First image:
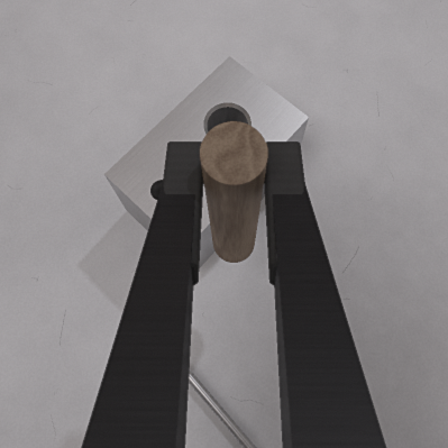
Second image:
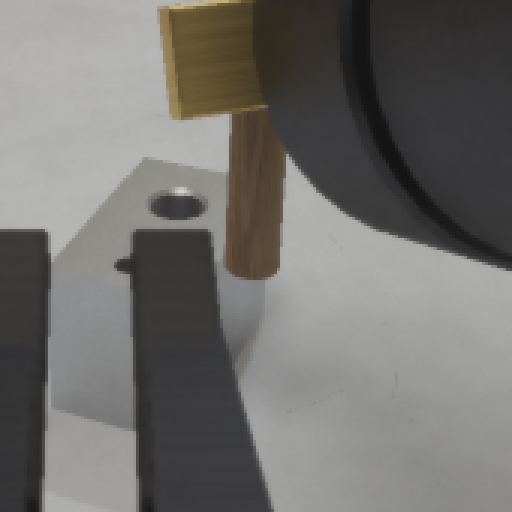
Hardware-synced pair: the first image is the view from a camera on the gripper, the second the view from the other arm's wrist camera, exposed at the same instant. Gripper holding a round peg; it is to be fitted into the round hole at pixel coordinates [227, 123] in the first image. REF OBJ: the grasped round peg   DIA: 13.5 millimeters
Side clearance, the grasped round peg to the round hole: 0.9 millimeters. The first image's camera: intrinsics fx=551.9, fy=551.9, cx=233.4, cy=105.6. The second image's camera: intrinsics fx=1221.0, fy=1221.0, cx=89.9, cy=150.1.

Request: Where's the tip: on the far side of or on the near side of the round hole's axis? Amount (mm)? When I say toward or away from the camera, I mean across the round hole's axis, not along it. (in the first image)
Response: near side, 44.8 mm
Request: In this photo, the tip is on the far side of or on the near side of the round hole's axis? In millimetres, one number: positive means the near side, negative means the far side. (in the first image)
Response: 44.8
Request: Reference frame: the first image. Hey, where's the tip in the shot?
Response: (233, 241)
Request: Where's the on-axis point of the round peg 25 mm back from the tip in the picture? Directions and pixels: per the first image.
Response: (233, 220)
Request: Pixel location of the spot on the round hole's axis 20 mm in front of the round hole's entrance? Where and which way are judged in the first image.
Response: (226, 98)
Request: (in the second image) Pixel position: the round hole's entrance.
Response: (177, 203)
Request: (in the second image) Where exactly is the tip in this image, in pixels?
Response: (251, 264)
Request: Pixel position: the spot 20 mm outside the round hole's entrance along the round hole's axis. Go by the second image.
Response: (178, 140)
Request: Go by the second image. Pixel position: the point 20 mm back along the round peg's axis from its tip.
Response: (255, 194)
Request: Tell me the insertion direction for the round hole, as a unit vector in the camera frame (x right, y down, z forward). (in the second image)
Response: [0.02, 0.88, 0.47]
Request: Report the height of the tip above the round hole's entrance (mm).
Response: 6.8 mm
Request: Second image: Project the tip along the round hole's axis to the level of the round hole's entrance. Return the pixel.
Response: (250, 288)
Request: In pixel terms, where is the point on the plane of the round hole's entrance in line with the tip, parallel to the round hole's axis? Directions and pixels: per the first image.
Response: (233, 246)
